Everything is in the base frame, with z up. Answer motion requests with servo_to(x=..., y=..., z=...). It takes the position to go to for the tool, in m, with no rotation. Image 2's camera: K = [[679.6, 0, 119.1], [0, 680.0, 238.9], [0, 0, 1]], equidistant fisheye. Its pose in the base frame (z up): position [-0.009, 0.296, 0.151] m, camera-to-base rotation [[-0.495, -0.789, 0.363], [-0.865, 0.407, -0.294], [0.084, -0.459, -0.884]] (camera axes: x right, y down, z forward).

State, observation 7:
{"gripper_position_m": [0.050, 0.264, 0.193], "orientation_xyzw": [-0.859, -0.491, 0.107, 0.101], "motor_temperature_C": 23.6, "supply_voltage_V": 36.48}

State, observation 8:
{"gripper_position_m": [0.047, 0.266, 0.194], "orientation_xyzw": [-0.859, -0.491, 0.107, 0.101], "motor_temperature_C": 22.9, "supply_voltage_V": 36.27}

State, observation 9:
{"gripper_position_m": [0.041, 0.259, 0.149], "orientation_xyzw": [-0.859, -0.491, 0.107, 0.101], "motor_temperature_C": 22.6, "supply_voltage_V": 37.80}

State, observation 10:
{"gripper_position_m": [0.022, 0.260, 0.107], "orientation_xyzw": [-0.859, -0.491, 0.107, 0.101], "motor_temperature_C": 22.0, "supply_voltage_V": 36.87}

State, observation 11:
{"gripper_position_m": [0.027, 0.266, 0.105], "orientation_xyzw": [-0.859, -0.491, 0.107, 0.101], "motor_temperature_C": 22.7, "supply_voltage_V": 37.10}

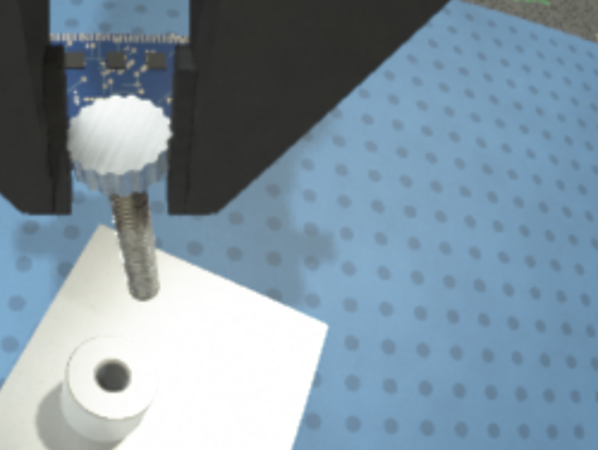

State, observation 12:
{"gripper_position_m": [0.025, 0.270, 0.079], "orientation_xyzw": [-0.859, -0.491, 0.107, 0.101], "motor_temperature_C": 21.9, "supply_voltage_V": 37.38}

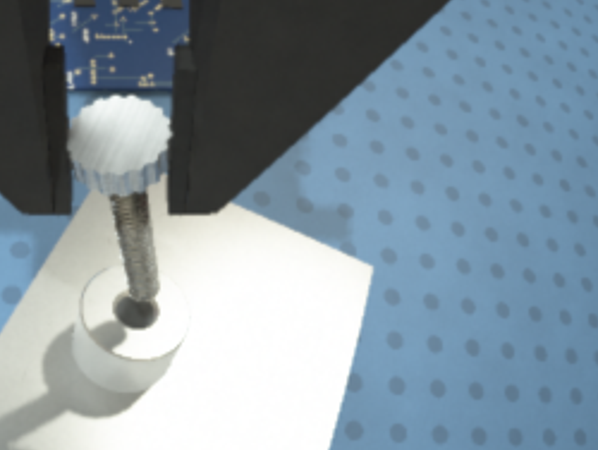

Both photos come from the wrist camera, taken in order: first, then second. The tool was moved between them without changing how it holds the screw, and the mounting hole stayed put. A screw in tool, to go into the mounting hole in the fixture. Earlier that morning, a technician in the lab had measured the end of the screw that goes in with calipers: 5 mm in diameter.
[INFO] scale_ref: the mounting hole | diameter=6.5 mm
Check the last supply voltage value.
37.38 V
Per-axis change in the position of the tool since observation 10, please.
[0.003, 0.010, -0.028]
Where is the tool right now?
[0.025, 0.270, 0.079]
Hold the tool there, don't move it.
servo_to(x=0.025, y=0.270, z=0.079)
